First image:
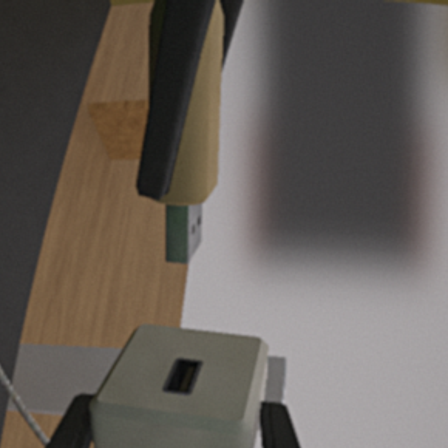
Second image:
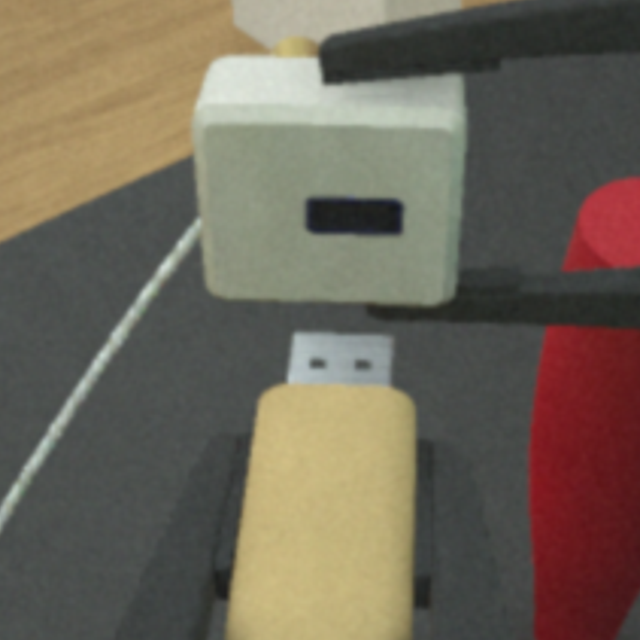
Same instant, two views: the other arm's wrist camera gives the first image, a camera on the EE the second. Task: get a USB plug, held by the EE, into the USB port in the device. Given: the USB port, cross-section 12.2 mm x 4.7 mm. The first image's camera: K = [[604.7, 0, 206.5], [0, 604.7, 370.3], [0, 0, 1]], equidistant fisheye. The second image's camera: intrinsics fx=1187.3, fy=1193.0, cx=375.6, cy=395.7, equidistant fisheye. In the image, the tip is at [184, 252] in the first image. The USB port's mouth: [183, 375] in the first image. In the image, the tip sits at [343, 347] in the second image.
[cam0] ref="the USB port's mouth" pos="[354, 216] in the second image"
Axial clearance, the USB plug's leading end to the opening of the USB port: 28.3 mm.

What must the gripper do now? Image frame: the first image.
It's lined up and straight, so slide it straight in.
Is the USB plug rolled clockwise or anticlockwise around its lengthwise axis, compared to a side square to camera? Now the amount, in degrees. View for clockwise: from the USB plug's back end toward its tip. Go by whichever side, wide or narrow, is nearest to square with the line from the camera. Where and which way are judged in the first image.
13° clockwise
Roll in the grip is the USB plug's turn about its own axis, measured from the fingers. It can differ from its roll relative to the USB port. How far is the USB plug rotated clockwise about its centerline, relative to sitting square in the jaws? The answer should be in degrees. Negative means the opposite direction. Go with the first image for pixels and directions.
0
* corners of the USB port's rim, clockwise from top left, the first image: [178, 359], [199, 362], [187, 393], [165, 390]
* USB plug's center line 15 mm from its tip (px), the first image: [185, 176]
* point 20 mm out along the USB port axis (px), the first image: [183, 291]
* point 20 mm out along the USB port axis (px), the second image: [346, 305]
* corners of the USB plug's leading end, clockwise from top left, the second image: [293, 331], [392, 335], [391, 363], [294, 359]
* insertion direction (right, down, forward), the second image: [0.03, -0.68, 0.73]
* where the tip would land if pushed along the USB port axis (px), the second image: [354, 216]
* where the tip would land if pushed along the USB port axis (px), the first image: [183, 375]
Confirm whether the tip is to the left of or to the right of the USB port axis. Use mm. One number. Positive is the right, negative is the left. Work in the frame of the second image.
0.0
